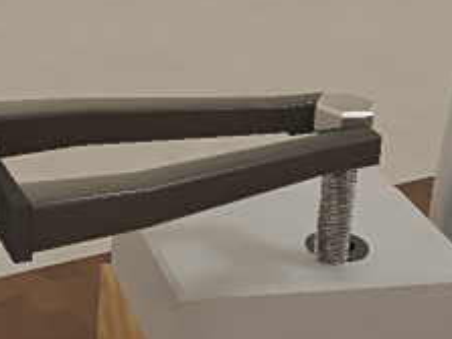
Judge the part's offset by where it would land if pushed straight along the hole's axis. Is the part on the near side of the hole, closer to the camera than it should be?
Yes
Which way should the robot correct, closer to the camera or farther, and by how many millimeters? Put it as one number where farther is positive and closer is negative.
+13.1 mm
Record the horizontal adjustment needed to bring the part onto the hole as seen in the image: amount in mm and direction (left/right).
1.9 mm right
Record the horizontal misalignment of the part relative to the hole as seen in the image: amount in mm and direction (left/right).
1.9 mm left
